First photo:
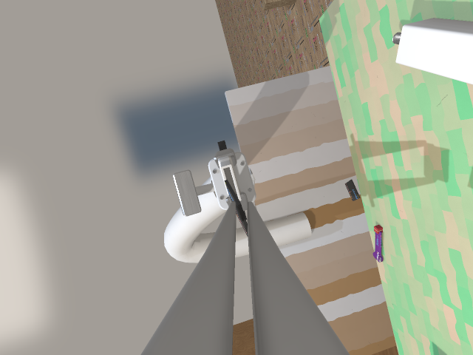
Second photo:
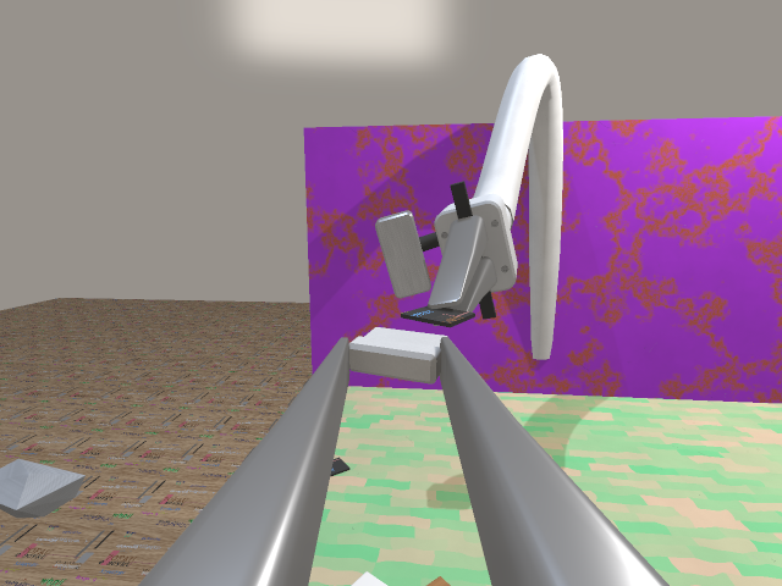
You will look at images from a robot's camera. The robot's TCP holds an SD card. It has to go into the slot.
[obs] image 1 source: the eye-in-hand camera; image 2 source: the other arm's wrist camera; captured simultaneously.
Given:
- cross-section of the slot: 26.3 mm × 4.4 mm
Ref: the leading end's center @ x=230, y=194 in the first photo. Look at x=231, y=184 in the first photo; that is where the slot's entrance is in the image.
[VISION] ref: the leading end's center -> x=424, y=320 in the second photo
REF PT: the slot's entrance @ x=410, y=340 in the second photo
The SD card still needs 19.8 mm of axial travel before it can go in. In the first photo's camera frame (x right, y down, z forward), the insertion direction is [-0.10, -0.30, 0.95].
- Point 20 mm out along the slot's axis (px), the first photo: x=233, y=193
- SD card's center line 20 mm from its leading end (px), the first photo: x=238, y=210
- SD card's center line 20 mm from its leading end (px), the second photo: x=442, y=314
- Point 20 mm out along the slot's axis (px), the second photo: x=424, y=324
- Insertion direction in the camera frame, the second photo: [-0.35, 0.25, -0.90]
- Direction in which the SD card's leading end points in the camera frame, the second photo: [-0.50, 0.09, -0.86]
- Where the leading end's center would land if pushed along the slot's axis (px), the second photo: x=410, y=335
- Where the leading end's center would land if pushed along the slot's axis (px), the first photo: x=228, y=185
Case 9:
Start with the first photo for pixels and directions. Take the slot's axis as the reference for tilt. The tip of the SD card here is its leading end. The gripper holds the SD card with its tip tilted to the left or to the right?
The tip is tilted to the left.
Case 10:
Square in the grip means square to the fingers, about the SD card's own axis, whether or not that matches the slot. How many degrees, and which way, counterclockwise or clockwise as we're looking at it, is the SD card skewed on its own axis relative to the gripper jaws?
15 degrees counterclockwise
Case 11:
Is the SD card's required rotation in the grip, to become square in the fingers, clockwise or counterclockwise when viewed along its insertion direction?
Clockwise
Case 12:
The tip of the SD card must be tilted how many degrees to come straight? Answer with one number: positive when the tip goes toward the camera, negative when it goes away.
-9°
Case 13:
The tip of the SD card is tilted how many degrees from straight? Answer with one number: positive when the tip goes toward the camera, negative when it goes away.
+9°
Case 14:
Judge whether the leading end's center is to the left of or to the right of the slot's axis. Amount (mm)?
2 mm left
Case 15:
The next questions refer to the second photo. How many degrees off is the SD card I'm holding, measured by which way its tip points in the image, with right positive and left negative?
-10°
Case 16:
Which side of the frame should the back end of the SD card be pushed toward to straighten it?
Left
